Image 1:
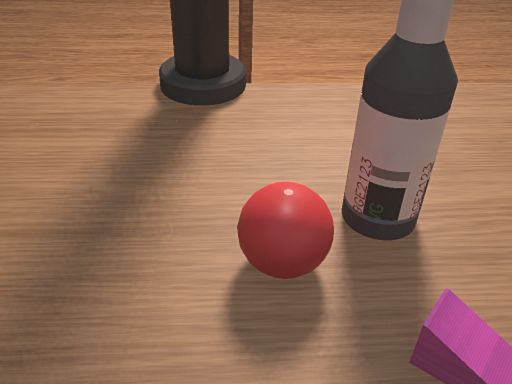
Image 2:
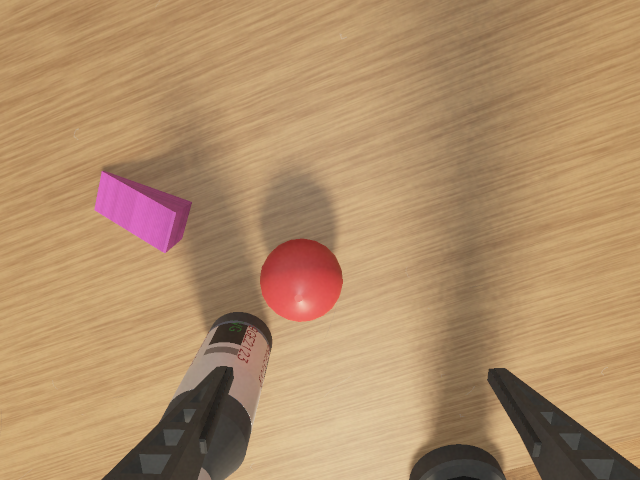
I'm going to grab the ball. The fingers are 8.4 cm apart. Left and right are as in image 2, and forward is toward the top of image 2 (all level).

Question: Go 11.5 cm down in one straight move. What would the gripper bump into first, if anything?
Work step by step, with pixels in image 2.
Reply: Path of the gripper's tip: (359, 373) to (345, 254)
Height above the table: 18.7 cm to 7.3 cm
Nothing is in the way.
Answer: Nothing
